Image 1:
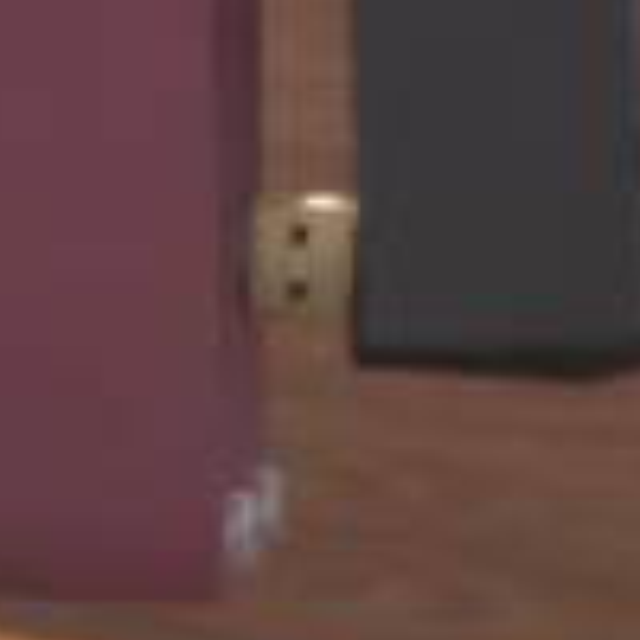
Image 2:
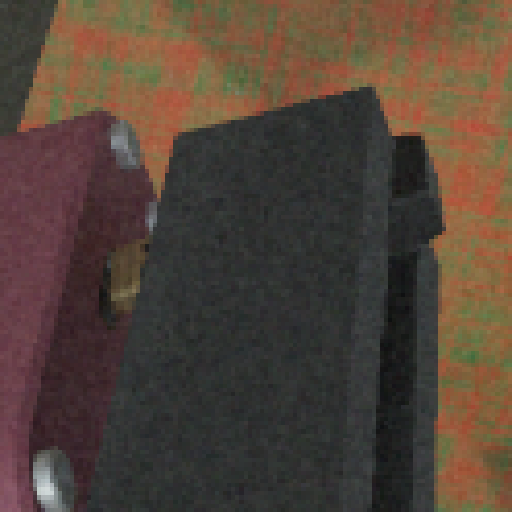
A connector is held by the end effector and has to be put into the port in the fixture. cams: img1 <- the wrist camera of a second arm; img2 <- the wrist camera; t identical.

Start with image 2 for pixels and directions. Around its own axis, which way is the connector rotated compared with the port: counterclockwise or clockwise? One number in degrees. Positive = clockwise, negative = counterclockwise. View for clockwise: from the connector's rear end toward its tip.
0.0
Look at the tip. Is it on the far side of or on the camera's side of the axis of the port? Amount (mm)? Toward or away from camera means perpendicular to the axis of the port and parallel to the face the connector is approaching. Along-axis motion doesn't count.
far side, 0.6 mm
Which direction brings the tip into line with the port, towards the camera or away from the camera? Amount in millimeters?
towards, 0.6 mm
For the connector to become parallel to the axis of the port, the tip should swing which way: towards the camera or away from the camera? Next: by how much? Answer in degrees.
away, 2.3°
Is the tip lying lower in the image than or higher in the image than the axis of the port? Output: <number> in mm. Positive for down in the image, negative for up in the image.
-0.6
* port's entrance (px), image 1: (244, 246)
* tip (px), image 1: (250, 258)
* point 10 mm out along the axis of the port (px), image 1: (397, 247)
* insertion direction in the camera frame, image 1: [-0.98, -0.02, 0.18]
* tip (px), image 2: (115, 281)
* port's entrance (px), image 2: (111, 289)
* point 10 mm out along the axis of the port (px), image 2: (223, 259)
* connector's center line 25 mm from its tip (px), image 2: (395, 193)
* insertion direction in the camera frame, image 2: [-0.96, 0.26, 0.10]
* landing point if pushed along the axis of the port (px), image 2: (111, 282)
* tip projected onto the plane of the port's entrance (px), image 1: (245, 258)
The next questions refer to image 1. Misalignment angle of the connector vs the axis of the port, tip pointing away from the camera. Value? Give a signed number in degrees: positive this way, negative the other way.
-1.1
